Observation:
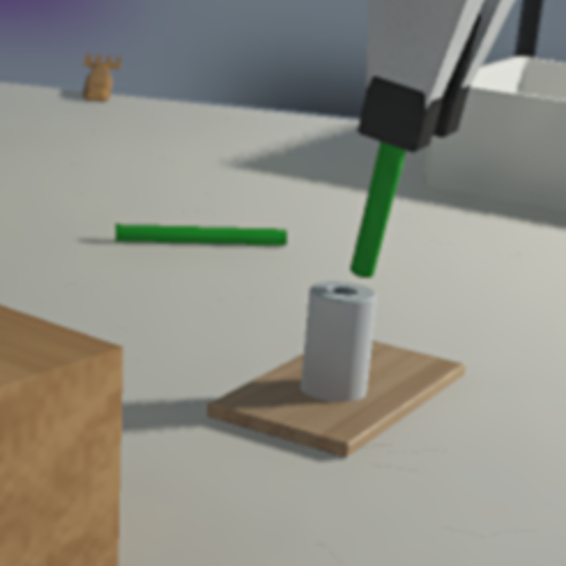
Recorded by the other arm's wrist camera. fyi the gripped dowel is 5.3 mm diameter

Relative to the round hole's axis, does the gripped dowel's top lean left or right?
Right
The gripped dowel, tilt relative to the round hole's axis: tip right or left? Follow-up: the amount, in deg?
Left, 7.0°
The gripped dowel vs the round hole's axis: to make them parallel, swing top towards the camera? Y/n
No
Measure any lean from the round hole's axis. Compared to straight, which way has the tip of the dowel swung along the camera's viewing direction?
Away from the camera
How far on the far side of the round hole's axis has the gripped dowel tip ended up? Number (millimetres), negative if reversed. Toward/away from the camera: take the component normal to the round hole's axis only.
2.3
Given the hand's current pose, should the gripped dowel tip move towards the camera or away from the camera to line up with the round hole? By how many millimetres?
Towards, 2.3 mm
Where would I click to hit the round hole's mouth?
(343, 290)
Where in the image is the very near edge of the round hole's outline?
(342, 294)
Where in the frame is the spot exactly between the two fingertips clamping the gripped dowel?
(408, 132)
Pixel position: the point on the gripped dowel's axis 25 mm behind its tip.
(389, 161)
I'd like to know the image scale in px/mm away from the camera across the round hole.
1.4
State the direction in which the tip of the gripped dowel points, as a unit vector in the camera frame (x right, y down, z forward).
[-0.21, 0.74, 0.64]
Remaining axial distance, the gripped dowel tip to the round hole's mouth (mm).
3.8 mm
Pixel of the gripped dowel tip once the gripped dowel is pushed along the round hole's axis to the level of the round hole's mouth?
(360, 289)
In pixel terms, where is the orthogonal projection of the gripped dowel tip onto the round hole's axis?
(344, 272)
